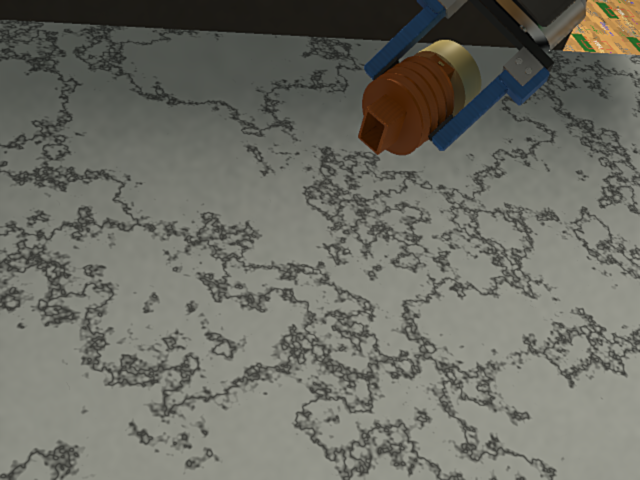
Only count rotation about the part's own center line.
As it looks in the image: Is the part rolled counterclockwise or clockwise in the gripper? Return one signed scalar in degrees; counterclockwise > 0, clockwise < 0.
+9

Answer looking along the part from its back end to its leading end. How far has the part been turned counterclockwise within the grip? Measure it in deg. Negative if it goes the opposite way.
-9

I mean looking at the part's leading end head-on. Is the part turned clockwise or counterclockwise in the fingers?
Counterclockwise
